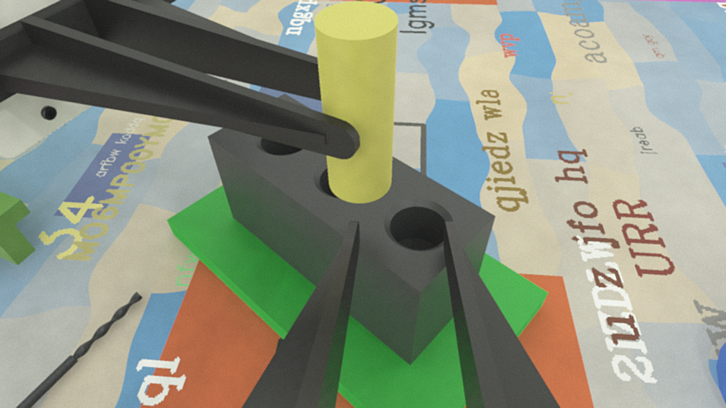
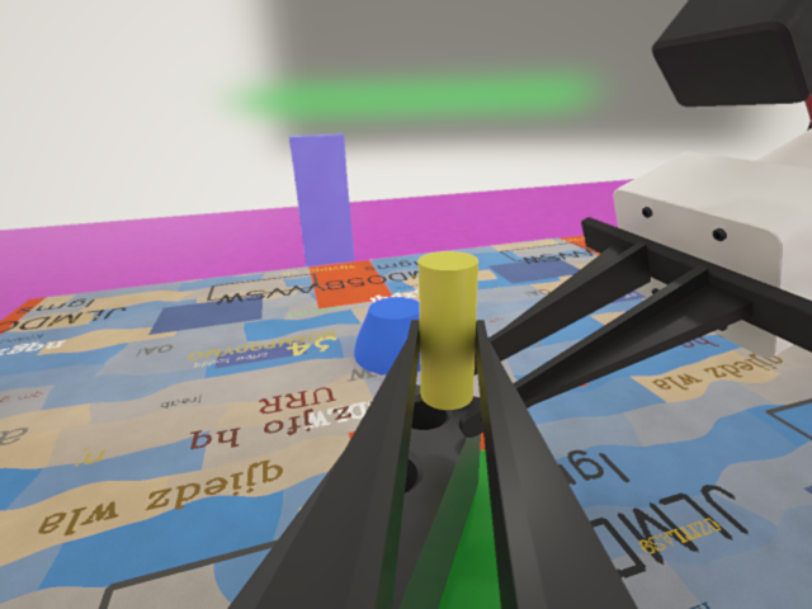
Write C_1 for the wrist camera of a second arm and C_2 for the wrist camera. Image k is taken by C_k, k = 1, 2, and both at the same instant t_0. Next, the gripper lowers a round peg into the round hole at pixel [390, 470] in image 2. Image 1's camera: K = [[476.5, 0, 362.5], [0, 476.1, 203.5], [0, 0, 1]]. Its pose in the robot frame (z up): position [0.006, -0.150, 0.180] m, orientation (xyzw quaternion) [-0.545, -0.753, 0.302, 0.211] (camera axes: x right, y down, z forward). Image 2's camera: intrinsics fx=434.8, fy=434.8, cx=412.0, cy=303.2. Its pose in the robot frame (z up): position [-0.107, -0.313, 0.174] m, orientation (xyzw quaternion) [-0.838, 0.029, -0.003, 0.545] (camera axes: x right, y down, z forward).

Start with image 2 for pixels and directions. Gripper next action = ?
Shift the round peg 20.7 mm to the left and 14.4 mm toward the viewer. Then guide it straight in.
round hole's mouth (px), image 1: [345, 175]
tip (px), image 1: [360, 180]
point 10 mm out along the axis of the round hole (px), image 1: [344, 155]
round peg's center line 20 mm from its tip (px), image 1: [358, 127]
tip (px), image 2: [446, 393]
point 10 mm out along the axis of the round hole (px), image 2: [388, 447]
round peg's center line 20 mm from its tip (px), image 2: [447, 344]
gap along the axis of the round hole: 21.1 mm
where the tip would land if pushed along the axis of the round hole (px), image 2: [446, 440]
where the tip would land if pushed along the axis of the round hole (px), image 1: [361, 226]
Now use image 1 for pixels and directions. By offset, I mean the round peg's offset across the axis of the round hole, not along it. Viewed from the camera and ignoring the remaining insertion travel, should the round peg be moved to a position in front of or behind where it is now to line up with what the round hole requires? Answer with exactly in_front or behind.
behind
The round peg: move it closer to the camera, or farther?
Farther
